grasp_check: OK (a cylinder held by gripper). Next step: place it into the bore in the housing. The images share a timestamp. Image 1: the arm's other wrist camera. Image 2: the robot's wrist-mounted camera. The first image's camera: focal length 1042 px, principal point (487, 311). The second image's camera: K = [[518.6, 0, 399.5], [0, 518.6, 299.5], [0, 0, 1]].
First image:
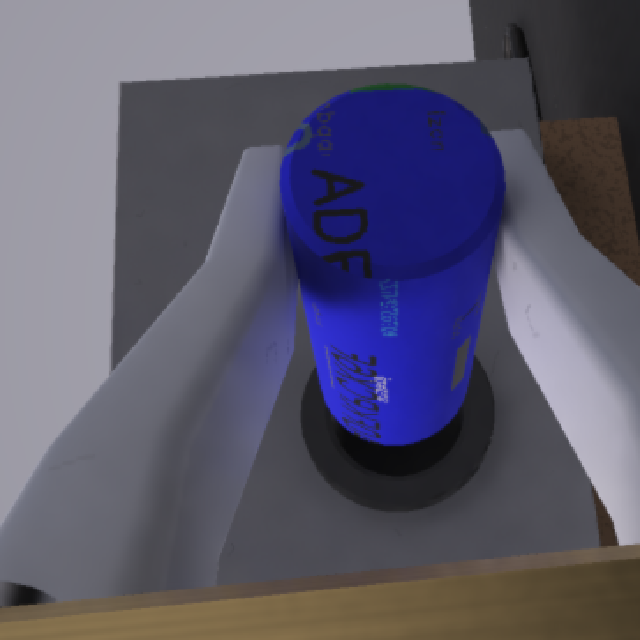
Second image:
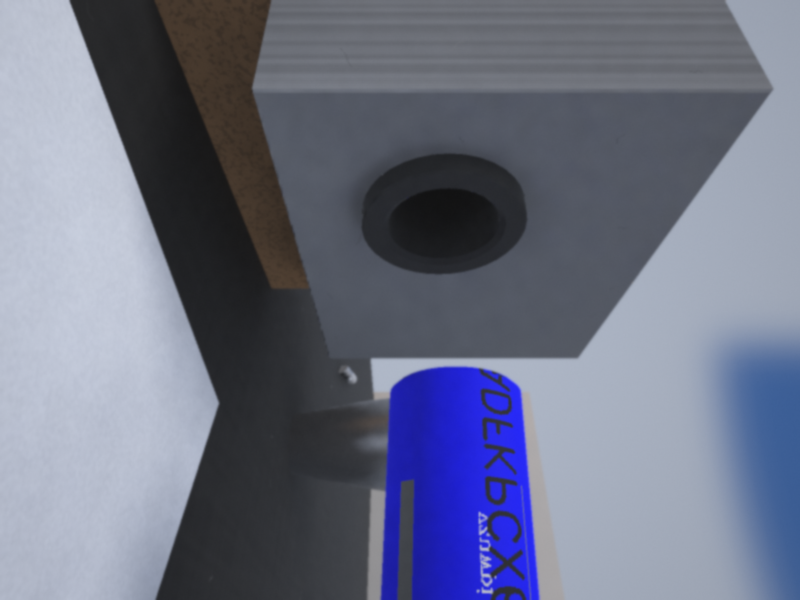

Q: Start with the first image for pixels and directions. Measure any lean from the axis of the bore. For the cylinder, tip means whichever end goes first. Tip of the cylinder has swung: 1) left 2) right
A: 1
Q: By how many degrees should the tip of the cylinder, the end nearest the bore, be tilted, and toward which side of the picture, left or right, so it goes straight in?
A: 2° to the right
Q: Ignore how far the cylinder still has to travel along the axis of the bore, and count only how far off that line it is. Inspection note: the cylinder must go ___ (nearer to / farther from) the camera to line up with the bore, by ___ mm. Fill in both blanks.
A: Farther from, 6.0 mm
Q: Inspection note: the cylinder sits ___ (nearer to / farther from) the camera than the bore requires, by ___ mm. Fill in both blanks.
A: Nearer to, 6.0 mm
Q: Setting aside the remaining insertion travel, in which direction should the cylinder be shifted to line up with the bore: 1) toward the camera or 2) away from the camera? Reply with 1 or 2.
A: 2
